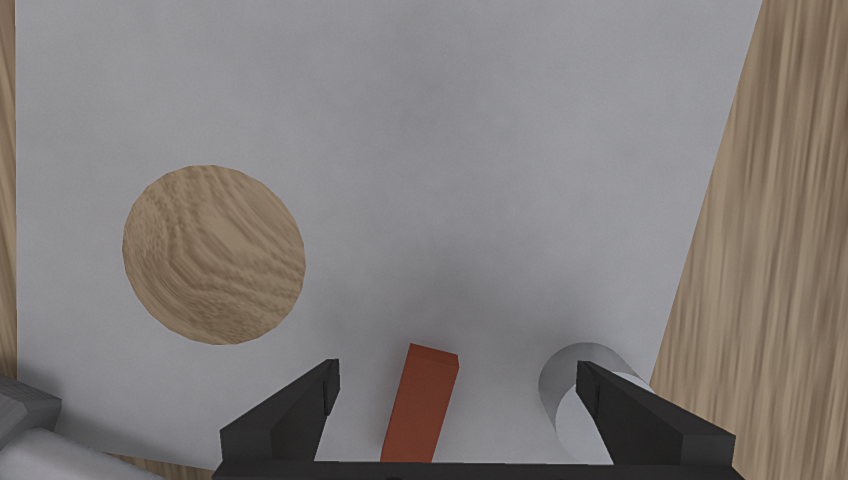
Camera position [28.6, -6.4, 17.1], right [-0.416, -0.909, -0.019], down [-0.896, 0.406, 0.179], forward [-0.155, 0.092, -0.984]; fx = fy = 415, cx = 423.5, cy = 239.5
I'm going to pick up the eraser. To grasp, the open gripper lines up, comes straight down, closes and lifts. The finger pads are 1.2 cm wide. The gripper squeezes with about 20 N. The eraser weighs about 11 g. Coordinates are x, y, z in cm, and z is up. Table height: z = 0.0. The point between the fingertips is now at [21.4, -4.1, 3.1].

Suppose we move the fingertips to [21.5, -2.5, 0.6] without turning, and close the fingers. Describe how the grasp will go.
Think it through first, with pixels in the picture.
Open fingertips: [317, 356] and [519, 357]
Their height above the table: 0.6 cm
Way in: clear.
The fingers overlap it by 0.6 cm from their tips.
Width at the pads: 2.2 cm
Once gripped, the pads press on it head-on.
Weight: about 11 g
Center of mass: [418, 410], 2.4 cm horizontally from the middle of where it's gripped
The pads can hold that.
Answer: It's held firmly, and lifts cleanly.

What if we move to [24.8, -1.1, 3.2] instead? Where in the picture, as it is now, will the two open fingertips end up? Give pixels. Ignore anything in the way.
[222, 326] and [463, 328]
